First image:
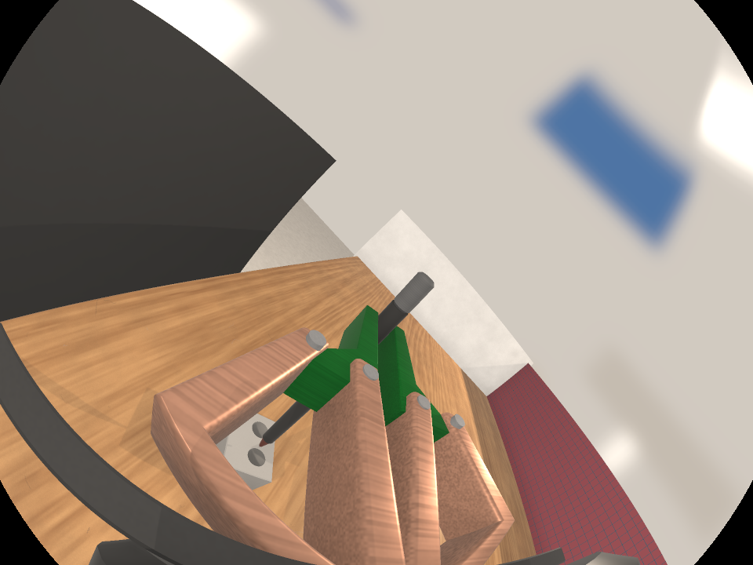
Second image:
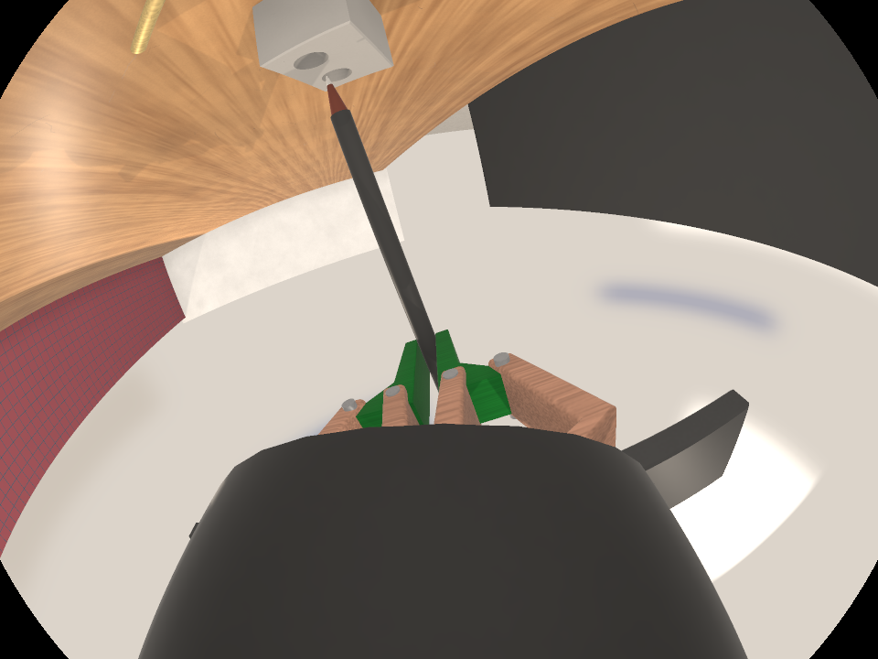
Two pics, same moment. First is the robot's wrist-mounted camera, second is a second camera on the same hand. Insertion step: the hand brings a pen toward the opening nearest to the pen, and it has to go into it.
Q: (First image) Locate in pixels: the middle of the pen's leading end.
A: [258, 447]
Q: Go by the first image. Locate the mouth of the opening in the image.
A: [256, 457]
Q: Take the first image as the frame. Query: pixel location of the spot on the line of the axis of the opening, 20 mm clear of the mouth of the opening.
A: [270, 448]
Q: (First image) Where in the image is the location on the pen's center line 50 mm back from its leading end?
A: [291, 416]
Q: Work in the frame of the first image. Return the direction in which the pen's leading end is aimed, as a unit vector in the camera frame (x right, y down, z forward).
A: [-0.63, 0.72, 0.30]
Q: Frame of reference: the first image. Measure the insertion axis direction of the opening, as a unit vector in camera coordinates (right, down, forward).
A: [-0.71, 0.67, 0.21]
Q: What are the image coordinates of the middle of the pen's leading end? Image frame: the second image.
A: [326, 76]
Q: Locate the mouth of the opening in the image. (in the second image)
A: [311, 61]
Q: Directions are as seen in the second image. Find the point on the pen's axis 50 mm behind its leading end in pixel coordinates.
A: [368, 189]
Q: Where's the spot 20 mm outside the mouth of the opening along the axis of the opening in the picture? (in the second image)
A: [320, 104]
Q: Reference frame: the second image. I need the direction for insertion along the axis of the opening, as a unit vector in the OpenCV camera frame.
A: [-0.21, -0.88, -0.43]
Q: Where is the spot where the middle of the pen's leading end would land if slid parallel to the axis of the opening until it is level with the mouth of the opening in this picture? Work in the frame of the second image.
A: [323, 60]
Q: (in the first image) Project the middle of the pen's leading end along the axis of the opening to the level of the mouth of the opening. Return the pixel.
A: [253, 450]
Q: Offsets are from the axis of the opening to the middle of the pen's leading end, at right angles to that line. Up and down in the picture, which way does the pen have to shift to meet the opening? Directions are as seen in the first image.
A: Down
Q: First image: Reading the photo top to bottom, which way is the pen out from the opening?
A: Toward the top
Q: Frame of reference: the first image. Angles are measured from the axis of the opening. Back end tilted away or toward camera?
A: toward
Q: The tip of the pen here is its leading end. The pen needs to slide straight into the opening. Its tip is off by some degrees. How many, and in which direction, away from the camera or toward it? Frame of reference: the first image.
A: 6 degrees, away from the camera.
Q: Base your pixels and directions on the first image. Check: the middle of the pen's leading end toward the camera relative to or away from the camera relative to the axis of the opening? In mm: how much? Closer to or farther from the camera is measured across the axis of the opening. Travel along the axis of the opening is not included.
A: Away, 0.7 mm
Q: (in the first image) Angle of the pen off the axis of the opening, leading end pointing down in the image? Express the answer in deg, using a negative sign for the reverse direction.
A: 4
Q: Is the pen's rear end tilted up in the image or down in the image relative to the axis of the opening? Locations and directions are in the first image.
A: Up
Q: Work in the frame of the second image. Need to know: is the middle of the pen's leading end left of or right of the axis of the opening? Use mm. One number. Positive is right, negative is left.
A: 4.4
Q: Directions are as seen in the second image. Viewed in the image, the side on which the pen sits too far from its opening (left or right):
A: Right
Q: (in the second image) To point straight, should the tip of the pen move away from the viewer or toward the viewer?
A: toward
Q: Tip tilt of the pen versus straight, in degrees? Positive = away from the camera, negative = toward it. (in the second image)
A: +5°
